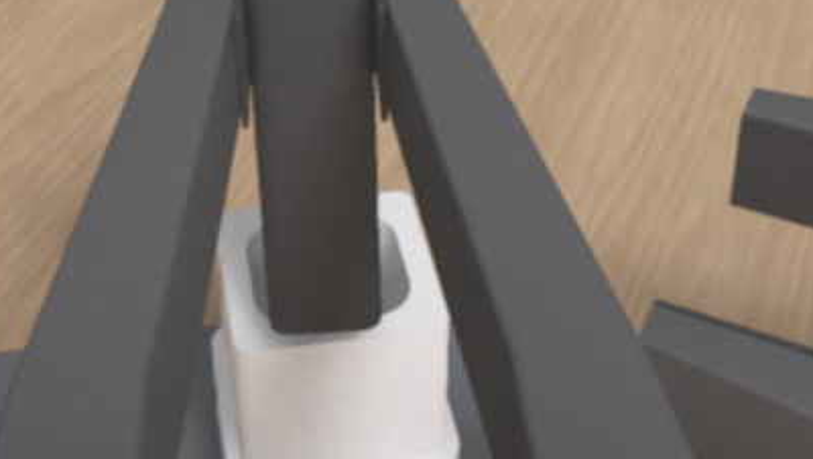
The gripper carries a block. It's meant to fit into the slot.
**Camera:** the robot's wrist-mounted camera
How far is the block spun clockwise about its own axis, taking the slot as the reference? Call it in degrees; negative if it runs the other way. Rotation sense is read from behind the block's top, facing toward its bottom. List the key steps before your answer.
Across its bottom, its midline runs from x=268, y=298 to x=379, y=292
Matched to the slot, that would run from x=269, y=303 to x=378, y=288
So it's rolled about 7° clockwise
Answer: 7

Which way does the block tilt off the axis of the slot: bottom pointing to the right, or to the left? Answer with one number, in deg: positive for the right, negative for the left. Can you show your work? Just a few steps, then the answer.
Bottom at x=324, y=295
30 mm back along its center line: x=314, y=117
If it were straight, that would be at x=319, y=118
The difference has a component of 4.2 px to the left
At about 7.91 px/mm, that's 4.2 / 7.91 = 0.5 mm
Its top leans asin(0.5 / 30) = 1° that way, so its bottom points to the right
Answer: 1

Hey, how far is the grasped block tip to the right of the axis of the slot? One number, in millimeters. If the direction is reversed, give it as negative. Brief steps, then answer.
Bottom at x=324, y=295, slot at x=327, y=267
Gap along the axis ≈ 6.3 mm
Pushed straight in, it lands at x=325, y=329
Its miss has a component of 3.6 px to the left
Scale that way ≈ 7.07 px/mm
Offset = 3.6 / 7.07 = 0.5 mm
Answer: -0.5

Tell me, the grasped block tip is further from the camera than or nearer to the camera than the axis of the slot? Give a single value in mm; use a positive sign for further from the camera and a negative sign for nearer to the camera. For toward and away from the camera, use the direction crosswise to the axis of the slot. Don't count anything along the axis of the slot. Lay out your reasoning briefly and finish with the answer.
Bottom at x=324, y=295, slot at x=327, y=267
Gap along the axis ≈ 6.3 mm
Pushed straight in, it lands at x=325, y=329
Its miss has a component of 62.1 px nearer to the camera
Scale that way ≈ 4.92 px/mm
Offset = 62.1 / 4.92 = 12.6 mm
Answer: -12.6

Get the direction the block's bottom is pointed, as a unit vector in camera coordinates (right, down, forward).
[0.04, 0.86, 0.52]
